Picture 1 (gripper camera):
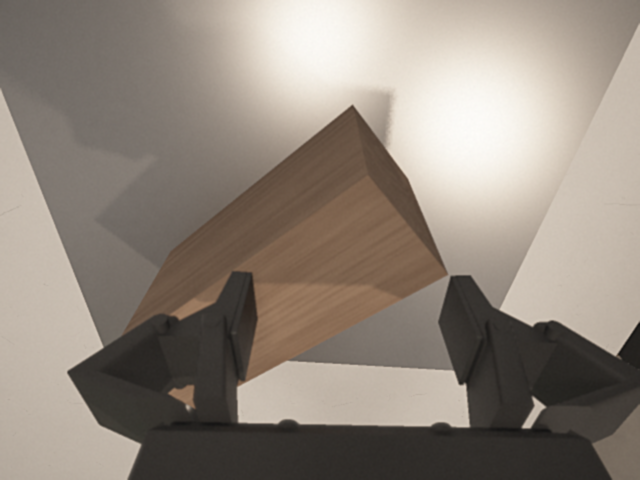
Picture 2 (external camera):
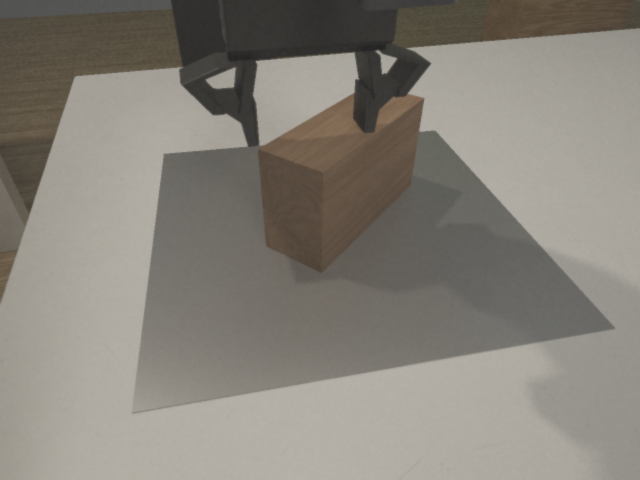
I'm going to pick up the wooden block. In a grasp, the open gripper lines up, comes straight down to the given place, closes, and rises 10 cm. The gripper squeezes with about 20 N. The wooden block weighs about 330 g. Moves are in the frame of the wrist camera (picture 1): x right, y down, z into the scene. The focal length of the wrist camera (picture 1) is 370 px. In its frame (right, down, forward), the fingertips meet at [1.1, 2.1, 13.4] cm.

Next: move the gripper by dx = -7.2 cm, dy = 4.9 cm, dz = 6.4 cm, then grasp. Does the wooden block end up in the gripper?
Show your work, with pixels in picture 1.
Open fingertips: [140, 369] and [267, 371]
Their height above the table: 5.9 cm
Way in: clear.
The fingers overlap it by 2.0 cm from their tips.
They meet a corner or a slope.
That's too steep for friction to hold.
Answer: No

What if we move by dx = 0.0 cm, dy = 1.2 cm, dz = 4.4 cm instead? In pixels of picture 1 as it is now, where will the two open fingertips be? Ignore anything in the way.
[271, 308] and [413, 310]

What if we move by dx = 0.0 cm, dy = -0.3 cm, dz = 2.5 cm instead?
[265, 279] and [423, 282]

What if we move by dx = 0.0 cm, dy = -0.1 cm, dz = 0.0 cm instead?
[255, 294] and [443, 297]

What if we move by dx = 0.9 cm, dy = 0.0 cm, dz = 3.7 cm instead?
[289, 284] and [437, 286]
